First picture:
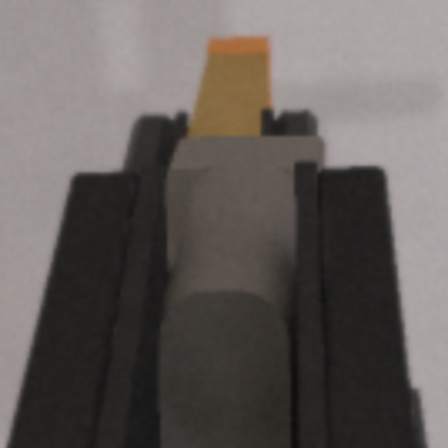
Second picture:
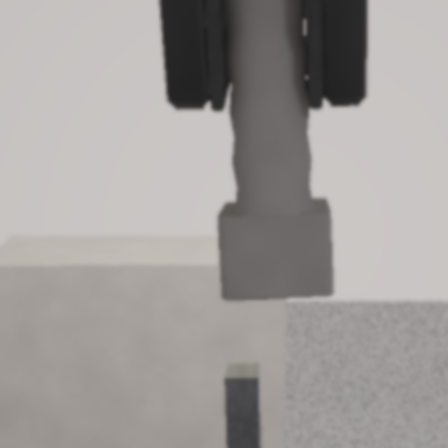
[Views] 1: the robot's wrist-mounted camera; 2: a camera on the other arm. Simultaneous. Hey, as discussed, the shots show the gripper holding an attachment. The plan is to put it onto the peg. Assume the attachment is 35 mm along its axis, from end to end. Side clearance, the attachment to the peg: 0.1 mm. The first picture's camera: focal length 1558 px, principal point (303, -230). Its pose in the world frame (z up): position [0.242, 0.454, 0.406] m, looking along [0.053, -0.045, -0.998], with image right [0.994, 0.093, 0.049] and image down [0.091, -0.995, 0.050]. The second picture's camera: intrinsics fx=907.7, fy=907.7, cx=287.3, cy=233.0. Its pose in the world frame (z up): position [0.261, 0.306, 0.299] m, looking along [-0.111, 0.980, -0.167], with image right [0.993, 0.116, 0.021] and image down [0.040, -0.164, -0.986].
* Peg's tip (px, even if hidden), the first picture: (211, 275)
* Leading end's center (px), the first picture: (253, 217)
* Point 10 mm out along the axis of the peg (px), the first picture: (205, 318)
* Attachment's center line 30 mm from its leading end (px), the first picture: (229, 366)
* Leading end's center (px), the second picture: (278, 285)
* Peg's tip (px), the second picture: (242, 370)
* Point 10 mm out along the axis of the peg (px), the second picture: (239, 281)
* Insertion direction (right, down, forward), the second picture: [0.02, 0.99, 0.15]
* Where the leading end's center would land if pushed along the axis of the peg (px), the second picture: (280, 349)
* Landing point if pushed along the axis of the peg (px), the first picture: (255, 189)

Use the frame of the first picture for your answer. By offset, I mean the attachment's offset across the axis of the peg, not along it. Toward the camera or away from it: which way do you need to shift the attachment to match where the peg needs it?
Away

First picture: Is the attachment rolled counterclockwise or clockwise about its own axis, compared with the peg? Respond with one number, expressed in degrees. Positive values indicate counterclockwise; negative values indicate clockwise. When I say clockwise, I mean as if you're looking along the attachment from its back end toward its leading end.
-0.6

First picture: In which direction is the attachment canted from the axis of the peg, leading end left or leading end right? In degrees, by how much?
Right, 1.4 deg

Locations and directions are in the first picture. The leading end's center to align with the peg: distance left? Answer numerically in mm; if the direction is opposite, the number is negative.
3

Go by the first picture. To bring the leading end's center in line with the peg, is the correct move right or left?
Left

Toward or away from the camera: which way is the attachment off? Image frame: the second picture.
Away from the camera
